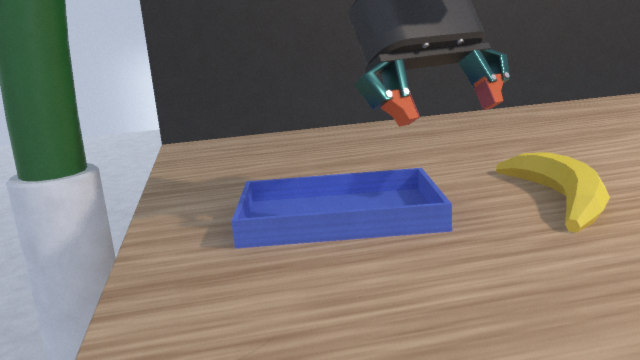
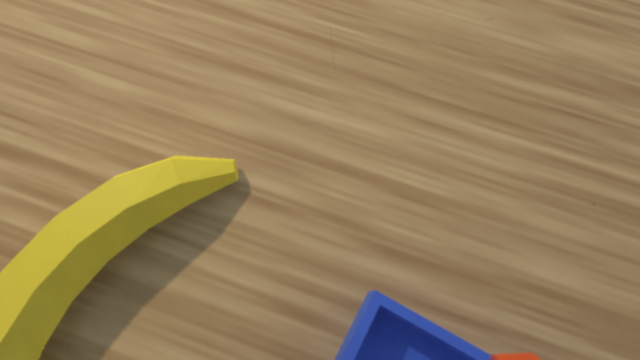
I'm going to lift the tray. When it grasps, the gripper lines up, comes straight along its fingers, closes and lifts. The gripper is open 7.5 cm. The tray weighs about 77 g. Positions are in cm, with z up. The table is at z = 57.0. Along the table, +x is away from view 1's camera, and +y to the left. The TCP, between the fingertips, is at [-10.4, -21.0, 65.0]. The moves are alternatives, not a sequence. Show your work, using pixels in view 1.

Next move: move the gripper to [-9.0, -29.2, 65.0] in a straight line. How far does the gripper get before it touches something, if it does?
Path of the gripper's tip: [453, 113] to [557, 102]
Height above the table: 8.0 cm to 8.0 cm
Nothing is in the way.
Answer: All the way

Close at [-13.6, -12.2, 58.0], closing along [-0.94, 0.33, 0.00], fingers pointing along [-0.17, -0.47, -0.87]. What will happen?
Open fingertips: [324, 247] and [356, 209]
Their height above the table: 1.0 cm
Way in: clear.
The fingers overlap it by 1.6 cm from their tips.
Width at the pads: 1.1 cm
Once gripped, the pads press on it head-on.
Weight: about 77 g
Center of mass: [338, 209]
The pads can hold that.
Answer: It's held firmly, and lifts cleanly.

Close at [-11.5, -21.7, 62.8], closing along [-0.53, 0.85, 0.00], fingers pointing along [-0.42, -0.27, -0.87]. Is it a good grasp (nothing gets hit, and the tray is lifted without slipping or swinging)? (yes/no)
Open fingertips: [427, 155] and [501, 137]
Their height above the table: 5.8 cm
Way in: clear.
Between the pads: nothing. They close 6.8 cm to the side of it.
Answer: no
